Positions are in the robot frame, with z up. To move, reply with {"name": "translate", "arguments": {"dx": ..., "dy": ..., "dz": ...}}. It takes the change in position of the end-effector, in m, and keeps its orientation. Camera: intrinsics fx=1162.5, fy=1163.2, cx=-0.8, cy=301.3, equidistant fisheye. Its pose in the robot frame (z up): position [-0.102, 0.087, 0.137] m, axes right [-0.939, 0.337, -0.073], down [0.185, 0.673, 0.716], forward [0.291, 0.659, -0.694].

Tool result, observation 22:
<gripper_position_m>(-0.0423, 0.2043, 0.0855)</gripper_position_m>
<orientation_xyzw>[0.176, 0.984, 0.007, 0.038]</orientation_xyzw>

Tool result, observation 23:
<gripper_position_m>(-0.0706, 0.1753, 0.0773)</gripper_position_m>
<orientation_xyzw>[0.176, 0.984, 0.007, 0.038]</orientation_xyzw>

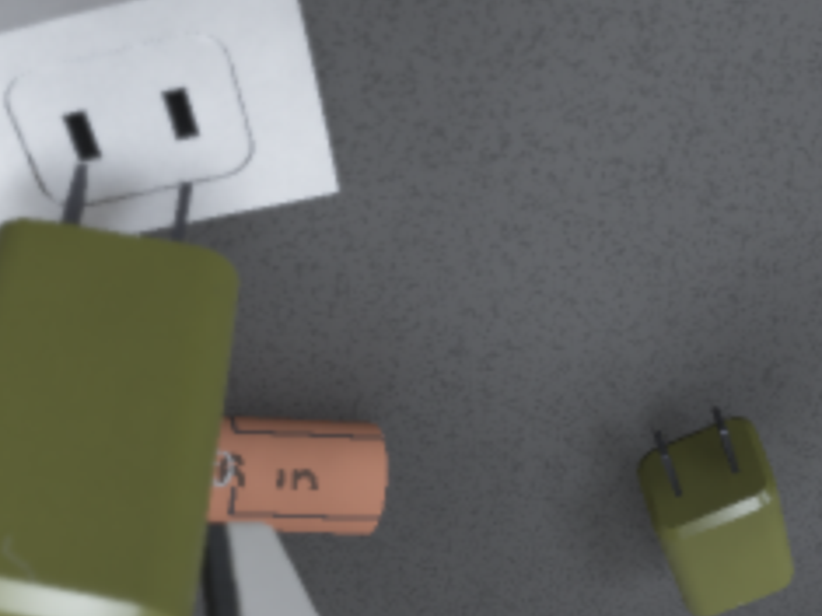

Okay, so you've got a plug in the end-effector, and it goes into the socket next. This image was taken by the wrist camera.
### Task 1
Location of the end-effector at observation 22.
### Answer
(-0.0423, 0.2043, 0.0855)
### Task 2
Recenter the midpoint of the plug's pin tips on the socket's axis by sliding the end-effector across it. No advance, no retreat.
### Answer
{"name": "translate", "arguments": {"dx": -0.0010, "dy": -0.0041, "dz": 0.0000}}
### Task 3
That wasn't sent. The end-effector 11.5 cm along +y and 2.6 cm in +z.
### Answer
{"name": "translate", "arguments": {"dx": 0.0000, "dy": 0.1150, "dz": 0.0260}}
